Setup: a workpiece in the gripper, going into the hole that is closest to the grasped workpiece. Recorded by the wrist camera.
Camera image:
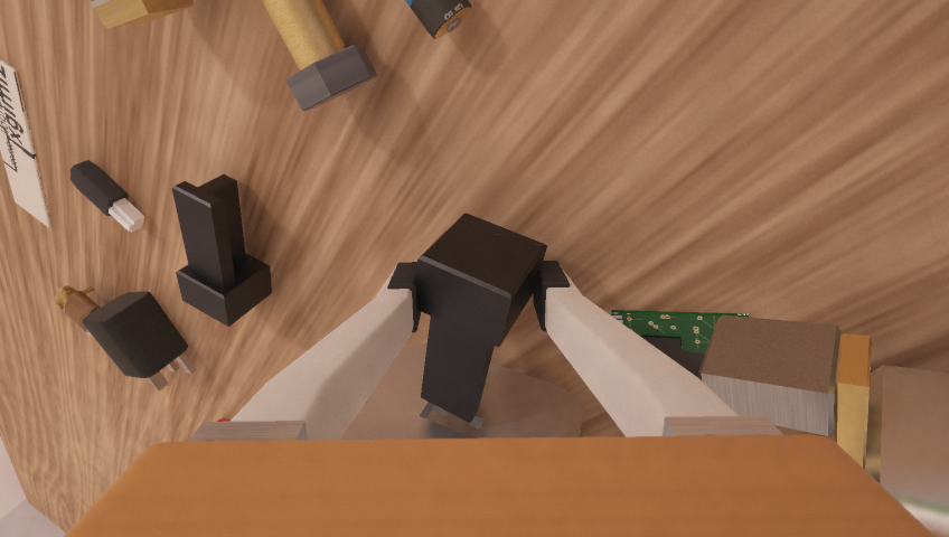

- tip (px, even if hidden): (457, 391)
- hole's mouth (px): (460, 404)
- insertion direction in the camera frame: [0.01, 0.81, 0.58]
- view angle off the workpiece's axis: 37 degrees
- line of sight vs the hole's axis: 39 degrees
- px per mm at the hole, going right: 2.5
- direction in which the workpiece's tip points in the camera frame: [-0.14, 0.76, 0.63]
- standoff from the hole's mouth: 6.4 mm
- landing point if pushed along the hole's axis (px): (458, 402)

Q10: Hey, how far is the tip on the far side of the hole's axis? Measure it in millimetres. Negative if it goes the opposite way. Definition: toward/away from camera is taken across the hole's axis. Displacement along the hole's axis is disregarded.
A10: 0.8

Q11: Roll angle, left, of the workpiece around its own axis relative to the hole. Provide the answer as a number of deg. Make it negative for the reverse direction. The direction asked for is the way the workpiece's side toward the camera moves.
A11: 1

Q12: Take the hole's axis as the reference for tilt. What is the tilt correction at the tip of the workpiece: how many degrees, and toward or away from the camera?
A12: 4° toward the camera

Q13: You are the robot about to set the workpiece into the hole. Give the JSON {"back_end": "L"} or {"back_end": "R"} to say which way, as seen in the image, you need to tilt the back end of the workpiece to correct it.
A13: {"back_end": "L"}

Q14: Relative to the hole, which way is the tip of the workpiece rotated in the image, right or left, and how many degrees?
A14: Left, 8 degrees
